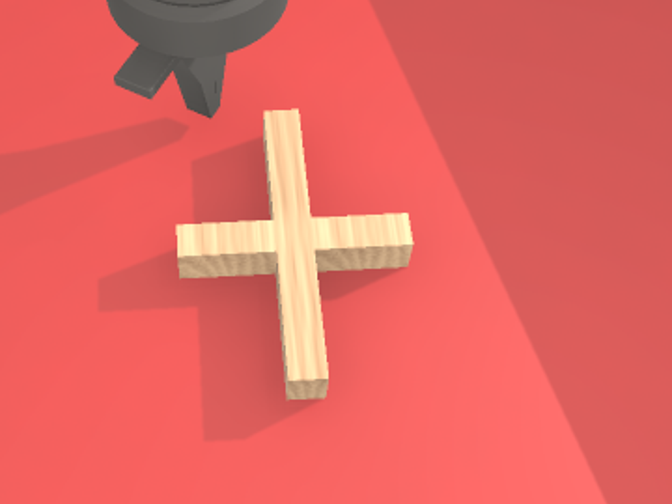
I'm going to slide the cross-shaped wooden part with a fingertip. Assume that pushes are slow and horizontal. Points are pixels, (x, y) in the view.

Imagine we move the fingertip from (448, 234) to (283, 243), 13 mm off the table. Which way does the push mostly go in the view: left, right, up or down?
left

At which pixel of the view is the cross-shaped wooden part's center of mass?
(293, 246)

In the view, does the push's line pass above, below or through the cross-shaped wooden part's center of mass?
Through it

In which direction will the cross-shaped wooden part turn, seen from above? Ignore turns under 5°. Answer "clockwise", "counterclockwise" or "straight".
straight
